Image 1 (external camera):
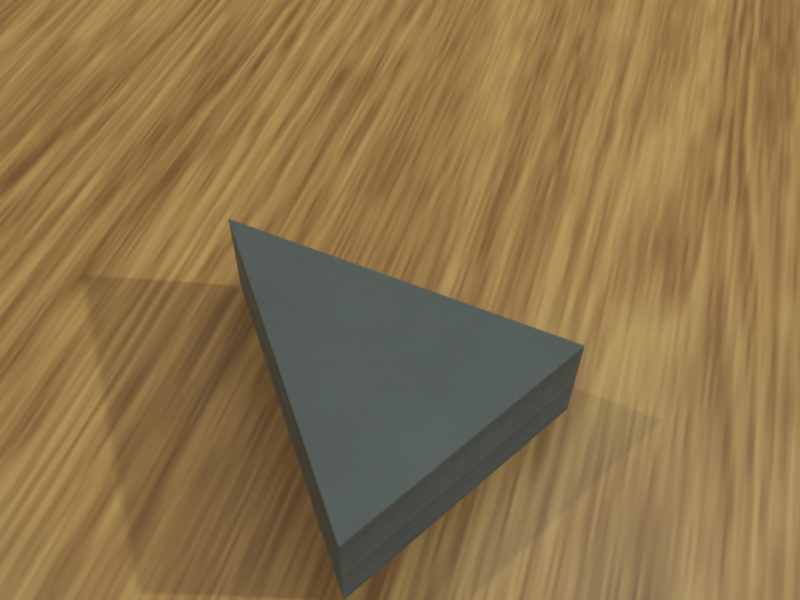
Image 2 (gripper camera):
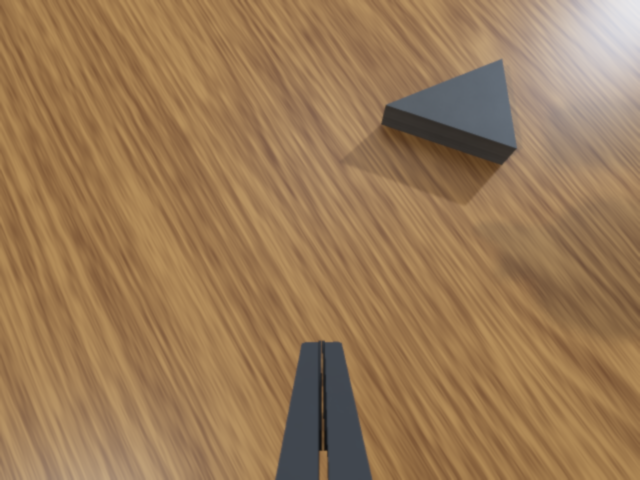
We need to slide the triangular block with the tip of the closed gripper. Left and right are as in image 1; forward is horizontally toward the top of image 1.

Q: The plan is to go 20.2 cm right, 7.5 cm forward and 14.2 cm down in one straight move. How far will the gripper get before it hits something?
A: All the way
